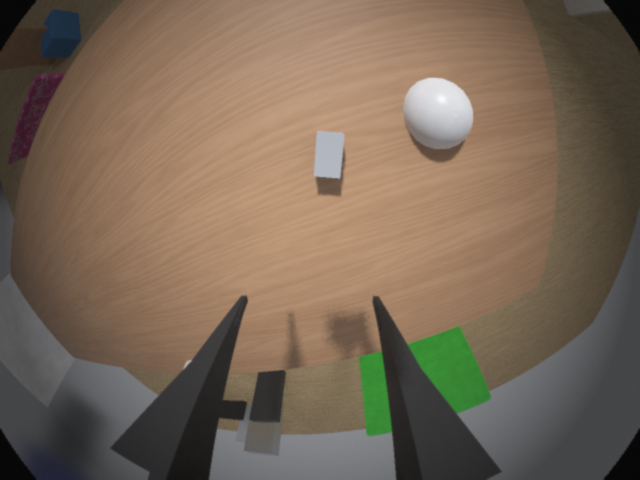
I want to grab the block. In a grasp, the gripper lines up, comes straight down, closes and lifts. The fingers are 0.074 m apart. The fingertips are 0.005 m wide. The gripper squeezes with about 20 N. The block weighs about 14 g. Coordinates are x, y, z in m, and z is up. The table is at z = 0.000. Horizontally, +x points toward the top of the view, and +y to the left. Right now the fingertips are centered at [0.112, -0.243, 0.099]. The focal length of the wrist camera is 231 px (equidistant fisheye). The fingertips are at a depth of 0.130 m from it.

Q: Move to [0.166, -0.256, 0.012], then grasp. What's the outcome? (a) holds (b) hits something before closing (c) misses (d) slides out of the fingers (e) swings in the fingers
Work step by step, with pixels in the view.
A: Open fingertips: [284, 172] and [375, 172]
Their height above the table: 0.012 m
Way in: clear.
The fingers overlap it by 0.010 m from their tips.
Width at the pads: 0.020 m
Once gripped, the pads press on it head-on.
Weight: about 14 g
Center of mass: [328, 153], 0.015 m horizontally from the middle of where it's gripped
The pads can hold that.
Answer: a
